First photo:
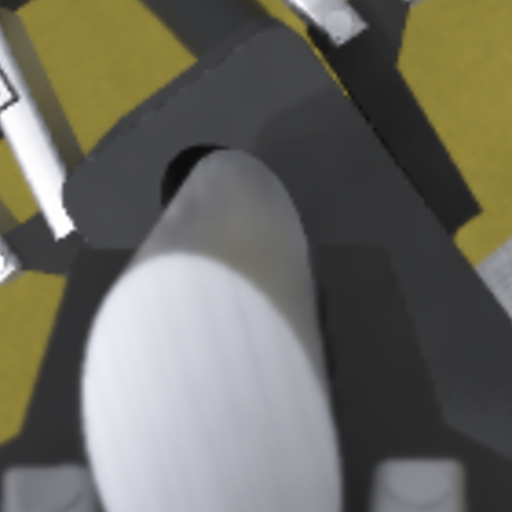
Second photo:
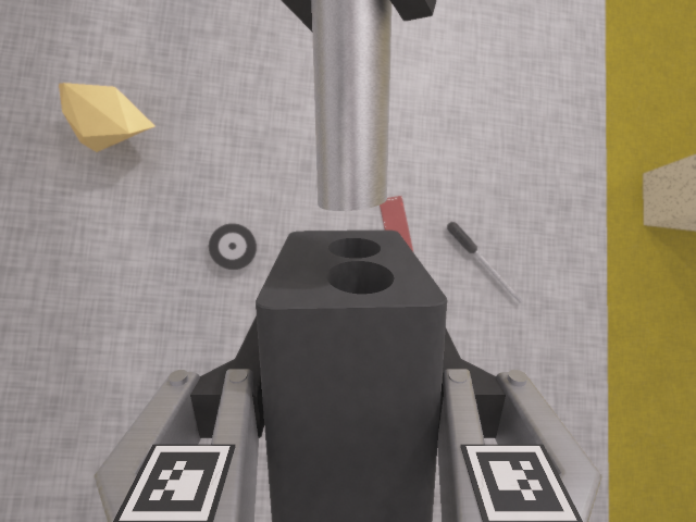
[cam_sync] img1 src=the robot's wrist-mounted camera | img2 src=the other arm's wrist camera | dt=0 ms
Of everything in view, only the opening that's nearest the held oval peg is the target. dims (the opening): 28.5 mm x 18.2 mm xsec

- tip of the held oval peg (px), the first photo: (244, 245)
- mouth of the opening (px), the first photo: (235, 227)
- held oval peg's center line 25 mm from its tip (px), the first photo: (239, 277)
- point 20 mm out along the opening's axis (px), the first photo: (235, 253)
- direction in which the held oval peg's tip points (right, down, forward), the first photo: [0.02, -0.02, 1.00]
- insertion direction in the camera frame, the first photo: [-0.01, -0.06, 1.00]
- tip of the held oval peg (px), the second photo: (353, 200)
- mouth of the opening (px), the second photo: (360, 275)
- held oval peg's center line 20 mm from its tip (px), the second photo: (353, 118)
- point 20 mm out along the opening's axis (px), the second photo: (360, 201)
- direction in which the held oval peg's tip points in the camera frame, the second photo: [0.01, 0.94, 0.33]
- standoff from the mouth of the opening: 20 mm
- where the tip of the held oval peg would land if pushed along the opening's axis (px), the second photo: (353, 275)
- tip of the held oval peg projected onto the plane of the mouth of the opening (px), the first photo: (243, 219)
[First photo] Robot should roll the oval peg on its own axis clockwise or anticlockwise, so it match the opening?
anticlockwise
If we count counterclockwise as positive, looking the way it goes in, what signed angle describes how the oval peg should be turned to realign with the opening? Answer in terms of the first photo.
21.0°
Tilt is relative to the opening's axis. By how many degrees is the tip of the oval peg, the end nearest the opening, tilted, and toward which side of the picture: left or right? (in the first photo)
1.6° to the right
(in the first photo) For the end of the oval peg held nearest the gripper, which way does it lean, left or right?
left
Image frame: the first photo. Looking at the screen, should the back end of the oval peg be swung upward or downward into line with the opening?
downward
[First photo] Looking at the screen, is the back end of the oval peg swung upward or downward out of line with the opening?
upward
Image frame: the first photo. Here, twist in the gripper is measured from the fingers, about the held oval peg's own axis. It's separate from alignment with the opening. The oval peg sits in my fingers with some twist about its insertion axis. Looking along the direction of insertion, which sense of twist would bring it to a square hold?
Clockwise
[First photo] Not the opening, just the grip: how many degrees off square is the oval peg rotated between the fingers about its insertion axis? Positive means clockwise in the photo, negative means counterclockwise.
-14.9°
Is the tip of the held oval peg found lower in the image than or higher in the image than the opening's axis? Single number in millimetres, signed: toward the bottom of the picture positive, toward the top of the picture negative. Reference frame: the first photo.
-1
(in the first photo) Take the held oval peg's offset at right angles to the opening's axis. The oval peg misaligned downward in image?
No
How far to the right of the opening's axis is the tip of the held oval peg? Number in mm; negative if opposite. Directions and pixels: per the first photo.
1
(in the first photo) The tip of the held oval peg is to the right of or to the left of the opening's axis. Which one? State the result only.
right
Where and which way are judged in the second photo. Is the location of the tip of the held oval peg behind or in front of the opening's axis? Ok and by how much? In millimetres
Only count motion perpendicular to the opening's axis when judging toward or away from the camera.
0 mm
